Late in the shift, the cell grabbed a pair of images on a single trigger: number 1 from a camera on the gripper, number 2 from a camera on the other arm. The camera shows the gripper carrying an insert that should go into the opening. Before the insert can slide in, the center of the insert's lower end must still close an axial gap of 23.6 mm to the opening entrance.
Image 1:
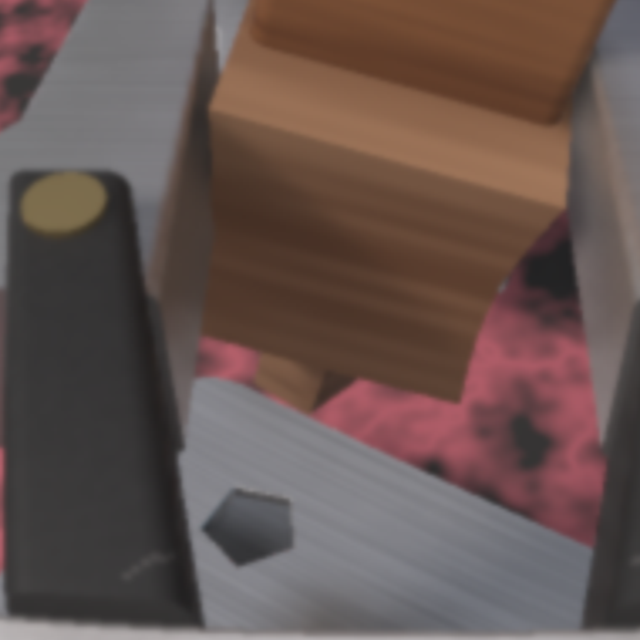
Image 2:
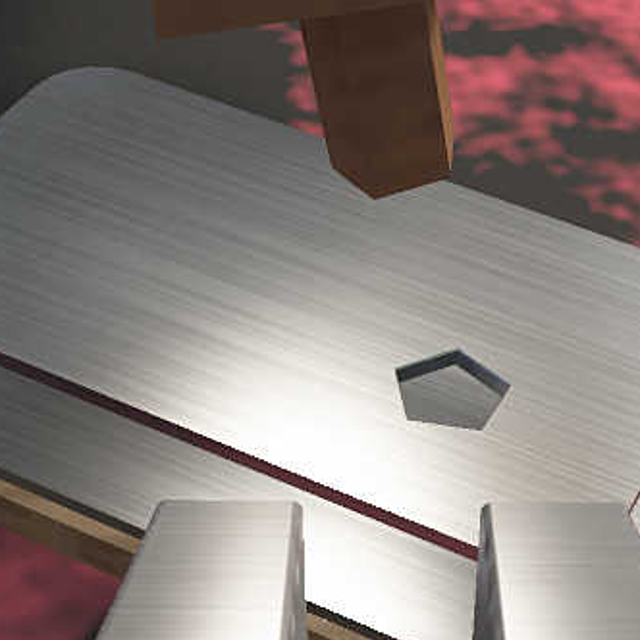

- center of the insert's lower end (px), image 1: [301, 371]
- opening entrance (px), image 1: [251, 524]
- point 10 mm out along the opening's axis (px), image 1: [244, 470]
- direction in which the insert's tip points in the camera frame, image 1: [-0.22, 0.66, 0.71]
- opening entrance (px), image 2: [450, 390]
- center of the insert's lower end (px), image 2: [398, 163]
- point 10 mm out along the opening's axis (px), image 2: [461, 298]
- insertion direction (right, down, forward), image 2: [-0.05, 0.57, 0.82]
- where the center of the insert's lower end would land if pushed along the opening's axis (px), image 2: [380, 403]
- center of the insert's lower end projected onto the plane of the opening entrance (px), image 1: [310, 512]
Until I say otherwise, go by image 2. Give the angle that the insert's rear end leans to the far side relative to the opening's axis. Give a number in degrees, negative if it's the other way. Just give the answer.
+4
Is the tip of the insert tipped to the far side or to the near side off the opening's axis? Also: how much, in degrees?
near side, 4°
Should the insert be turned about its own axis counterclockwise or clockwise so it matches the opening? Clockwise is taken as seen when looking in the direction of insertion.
clockwise
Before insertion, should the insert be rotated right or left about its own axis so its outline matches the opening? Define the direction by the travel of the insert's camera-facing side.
left
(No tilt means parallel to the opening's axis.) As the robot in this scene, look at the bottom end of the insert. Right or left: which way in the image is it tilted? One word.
right
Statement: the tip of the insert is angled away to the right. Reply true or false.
true
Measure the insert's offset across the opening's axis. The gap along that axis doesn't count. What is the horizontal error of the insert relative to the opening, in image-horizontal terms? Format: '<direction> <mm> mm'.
left 5.8 mm
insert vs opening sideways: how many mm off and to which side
5.8 mm, left
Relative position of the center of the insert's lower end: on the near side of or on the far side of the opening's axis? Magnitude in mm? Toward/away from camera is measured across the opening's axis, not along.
near side, 2.5 mm
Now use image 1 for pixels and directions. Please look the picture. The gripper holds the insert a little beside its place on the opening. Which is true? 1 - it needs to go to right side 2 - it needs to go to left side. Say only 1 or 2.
2
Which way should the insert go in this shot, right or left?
It should go left.
